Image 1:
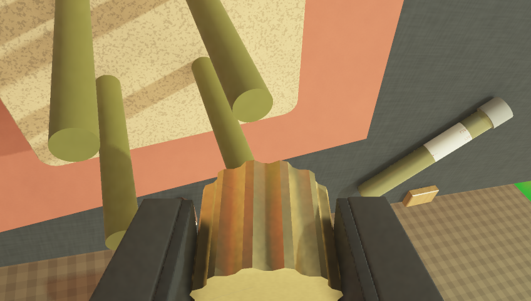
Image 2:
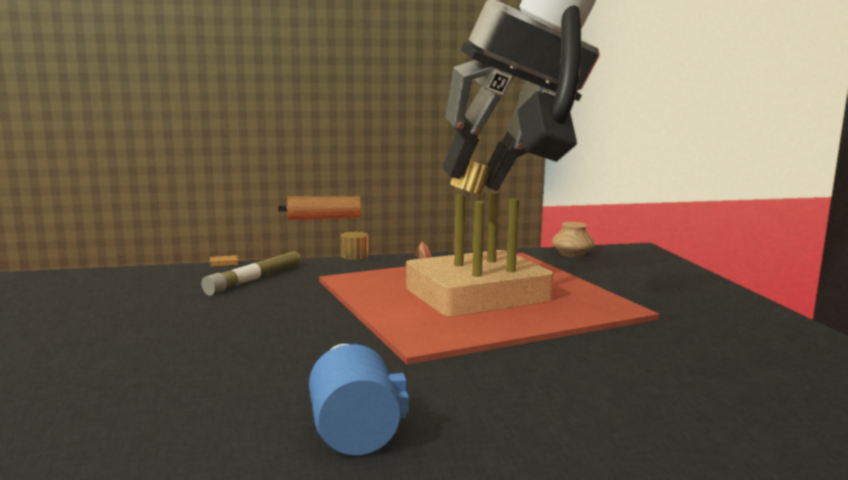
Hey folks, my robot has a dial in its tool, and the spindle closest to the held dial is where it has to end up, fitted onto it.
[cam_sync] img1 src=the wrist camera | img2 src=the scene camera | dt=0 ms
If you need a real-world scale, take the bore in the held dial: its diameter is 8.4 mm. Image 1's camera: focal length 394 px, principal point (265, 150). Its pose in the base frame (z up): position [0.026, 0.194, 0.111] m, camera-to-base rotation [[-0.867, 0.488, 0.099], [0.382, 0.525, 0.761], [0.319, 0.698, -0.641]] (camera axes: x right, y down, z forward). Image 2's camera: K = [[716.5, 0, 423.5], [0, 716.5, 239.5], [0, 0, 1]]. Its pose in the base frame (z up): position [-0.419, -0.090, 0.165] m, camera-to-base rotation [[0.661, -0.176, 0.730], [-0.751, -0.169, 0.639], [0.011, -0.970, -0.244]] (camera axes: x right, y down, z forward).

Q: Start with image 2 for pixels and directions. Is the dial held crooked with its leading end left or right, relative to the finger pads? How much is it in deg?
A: 0°
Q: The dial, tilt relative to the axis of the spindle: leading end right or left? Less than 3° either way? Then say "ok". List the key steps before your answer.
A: Leading end at (465, 189)
20 mm back along its center line: (473, 165)
If it were straight, that would be at (466, 164)
The difference has a component of 7.2 px right
At about 1.23 px/mm, that's 7.2 / 1.23 = 5.9 mm
Its rear end leans asin(5.9 / 20) = 17° that way, so its leading end points left
So: left
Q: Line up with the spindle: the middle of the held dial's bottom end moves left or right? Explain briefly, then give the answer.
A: Leading end at (465, 189), spindle at (460, 195)
Gap along the axis ≈ 6.6 mm
Pushed straight on, it lands at (465, 197)
Its miss has a component of 5.2 px right
Scale that way ≈ 1.21 px/mm
Offset = 5.2 / 1.21 = 4.3 mm
So: left
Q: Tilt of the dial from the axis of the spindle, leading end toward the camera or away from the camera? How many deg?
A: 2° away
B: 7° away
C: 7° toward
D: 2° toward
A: C
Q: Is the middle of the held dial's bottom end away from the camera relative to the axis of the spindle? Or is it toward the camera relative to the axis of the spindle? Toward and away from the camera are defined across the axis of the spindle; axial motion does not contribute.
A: toward
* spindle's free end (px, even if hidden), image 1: (255, 204)
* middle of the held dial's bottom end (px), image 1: (265, 202)
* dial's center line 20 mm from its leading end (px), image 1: (265, 289)
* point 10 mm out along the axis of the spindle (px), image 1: (268, 237)
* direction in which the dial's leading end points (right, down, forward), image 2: [-0.31, 0.94, 0.14]
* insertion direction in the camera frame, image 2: [-0.01, 0.97, 0.24]
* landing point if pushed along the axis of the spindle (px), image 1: (256, 180)
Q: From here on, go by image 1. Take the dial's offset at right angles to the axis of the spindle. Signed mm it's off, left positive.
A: -2.1 mm
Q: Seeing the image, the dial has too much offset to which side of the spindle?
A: The right
